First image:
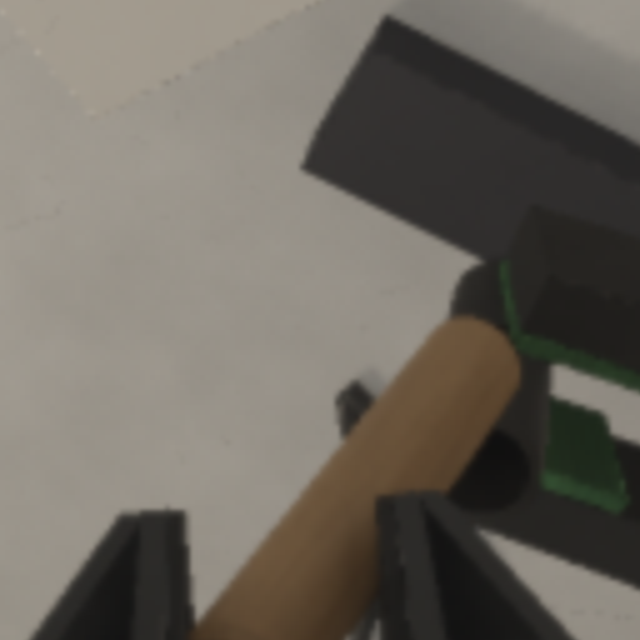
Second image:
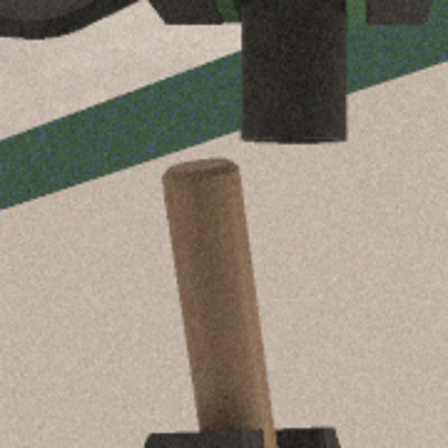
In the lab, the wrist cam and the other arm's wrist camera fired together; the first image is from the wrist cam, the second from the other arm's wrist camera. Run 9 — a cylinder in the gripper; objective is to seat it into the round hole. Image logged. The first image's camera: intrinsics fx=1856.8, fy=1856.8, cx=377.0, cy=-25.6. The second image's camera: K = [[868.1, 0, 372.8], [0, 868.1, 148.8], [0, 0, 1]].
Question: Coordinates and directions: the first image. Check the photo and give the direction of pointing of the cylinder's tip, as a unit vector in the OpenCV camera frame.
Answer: [0.38, -0.28, 0.88]
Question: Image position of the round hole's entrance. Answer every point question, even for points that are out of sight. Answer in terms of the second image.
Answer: [294, 140]
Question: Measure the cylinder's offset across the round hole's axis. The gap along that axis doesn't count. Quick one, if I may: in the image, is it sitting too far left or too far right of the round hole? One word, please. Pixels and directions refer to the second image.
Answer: left
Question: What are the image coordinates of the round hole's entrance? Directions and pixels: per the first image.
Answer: [479, 469]
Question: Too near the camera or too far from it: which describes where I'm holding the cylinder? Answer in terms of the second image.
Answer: Too far from it.
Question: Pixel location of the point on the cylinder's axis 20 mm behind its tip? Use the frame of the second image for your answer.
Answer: [222, 328]
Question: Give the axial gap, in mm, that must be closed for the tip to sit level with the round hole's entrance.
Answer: 2 mm
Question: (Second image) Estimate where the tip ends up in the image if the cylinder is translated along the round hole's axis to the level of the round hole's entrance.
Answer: [199, 143]
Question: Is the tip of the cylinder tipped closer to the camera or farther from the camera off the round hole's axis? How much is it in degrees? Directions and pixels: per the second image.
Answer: 12.6° closer
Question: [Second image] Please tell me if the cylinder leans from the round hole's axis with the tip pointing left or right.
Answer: Left
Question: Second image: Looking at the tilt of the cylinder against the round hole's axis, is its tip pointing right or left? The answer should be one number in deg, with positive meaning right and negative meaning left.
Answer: -7.9
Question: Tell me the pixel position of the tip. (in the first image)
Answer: [474, 359]
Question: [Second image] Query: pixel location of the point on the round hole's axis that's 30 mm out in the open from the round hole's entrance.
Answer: [292, 420]
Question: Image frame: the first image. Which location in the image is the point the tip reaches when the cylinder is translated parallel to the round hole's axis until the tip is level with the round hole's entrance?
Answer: [477, 346]
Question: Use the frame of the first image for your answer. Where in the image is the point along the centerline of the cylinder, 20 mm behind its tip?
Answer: [388, 475]
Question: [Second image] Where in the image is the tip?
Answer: [199, 164]
